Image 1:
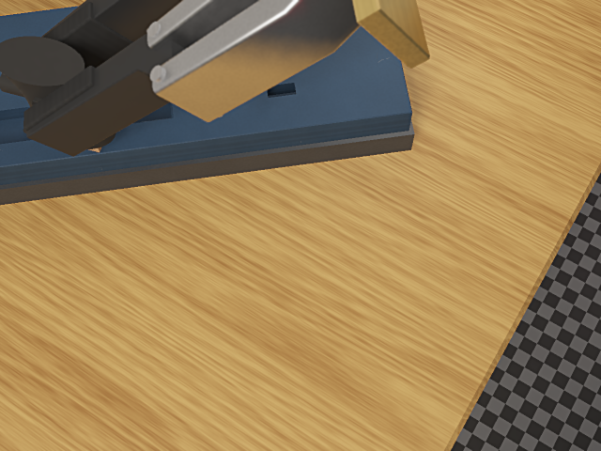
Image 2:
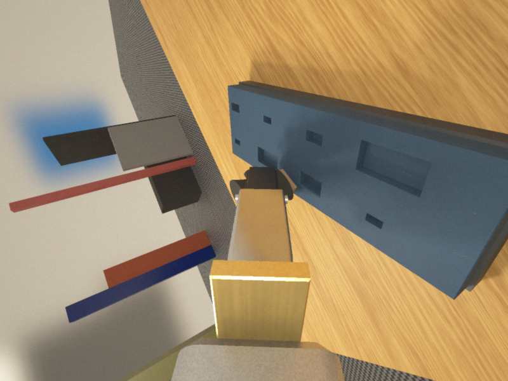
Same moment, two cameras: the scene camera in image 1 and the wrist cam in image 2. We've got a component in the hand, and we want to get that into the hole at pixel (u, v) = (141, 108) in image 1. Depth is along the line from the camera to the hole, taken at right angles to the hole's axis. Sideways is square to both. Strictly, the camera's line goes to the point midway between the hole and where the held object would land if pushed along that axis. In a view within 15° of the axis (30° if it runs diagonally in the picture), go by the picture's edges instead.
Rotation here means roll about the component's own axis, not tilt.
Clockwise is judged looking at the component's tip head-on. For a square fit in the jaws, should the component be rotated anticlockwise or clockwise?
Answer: Clockwise

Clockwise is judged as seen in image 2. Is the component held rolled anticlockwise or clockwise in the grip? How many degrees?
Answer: Clockwise, 25°

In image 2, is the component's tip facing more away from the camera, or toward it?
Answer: Away
